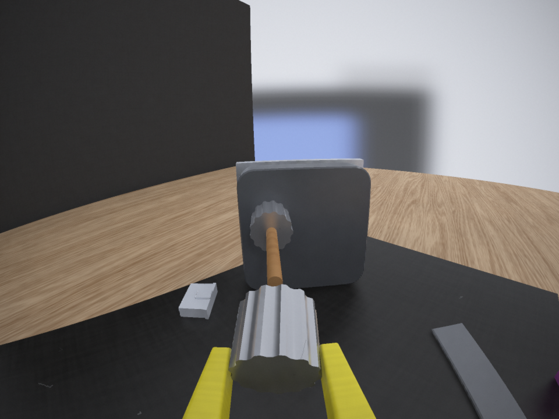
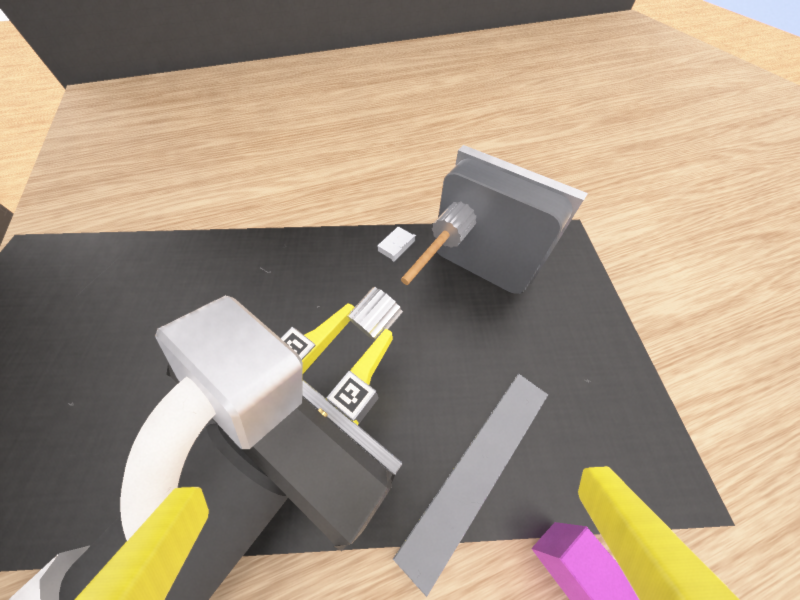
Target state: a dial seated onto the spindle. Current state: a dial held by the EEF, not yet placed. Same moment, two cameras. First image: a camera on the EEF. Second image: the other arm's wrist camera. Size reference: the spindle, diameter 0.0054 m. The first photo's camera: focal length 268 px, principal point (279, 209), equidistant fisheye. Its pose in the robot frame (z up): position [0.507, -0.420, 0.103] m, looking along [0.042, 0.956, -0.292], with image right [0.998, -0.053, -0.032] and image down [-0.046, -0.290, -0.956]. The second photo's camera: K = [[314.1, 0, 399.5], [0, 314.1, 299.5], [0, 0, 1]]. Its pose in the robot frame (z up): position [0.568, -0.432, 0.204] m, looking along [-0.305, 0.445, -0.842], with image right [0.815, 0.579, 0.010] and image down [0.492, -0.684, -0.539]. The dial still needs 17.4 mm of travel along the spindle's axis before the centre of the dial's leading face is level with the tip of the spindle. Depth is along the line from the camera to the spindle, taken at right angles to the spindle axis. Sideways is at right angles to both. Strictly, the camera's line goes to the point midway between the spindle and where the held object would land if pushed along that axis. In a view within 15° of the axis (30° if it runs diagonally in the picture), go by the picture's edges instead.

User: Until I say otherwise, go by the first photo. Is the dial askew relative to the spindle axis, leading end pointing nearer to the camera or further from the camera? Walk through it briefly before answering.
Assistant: If it were straight, the dial would be seen about 39° from end-on
It's seen about 50° from end-on
Its rear end leans 50 - 39 = 11° further from the camera, so its leading end points nearer to the camera
Answer: nearer
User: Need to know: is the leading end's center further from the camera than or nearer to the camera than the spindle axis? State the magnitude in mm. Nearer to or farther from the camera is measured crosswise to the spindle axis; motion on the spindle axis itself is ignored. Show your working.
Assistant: The first photo: leading end at (277, 310), spindle at (275, 282)
The second photo: leading end at (387, 300), spindle at (404, 281)
Let g be the gap along the axis, d the offset away from the first photo's camera, and s the offset to the right in the first photo
s ≈ 0.1 mm
In the first photo it looks 8.3 mm out along the axis: 0.54 g + 0.84 d = 8.3
In the second photo it looks 14.6 mm out along the axis: 0.87 g + 0.45 d - 0.19 s = 14.6
Solving: g = 17.5 mm, d = -1.4 mm
Answer: nearer, 1.4 mm
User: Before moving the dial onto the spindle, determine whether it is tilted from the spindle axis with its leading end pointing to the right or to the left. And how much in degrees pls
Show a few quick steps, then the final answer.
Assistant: Leading end at (277, 310)
20 mm back along its center line: (275, 371)
If it were straight, that would be at (281, 362)
The difference has a component of 7.3 px to the left
At about 4.25 px/mm, that's 7.3 / 4.25 = 1.7 mm
Its rear end leans asin(1.7 / 20) = 5° that way, so its leading end points to the right
Answer: right, 5 deg
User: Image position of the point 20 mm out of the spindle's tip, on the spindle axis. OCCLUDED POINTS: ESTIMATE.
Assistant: (277, 319)
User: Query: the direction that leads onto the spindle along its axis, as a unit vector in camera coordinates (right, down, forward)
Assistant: [-0.05, -0.29, 0.96]
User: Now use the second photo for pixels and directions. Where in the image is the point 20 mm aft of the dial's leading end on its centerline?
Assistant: (364, 327)
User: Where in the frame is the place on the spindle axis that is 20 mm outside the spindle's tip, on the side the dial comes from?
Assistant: (384, 304)
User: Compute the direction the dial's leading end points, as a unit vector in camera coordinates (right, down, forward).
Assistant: [0.63, -0.74, 0.24]
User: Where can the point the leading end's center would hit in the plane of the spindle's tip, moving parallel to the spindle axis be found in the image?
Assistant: (404, 280)
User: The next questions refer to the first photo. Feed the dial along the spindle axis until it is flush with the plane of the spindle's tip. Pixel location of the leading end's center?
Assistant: (275, 279)
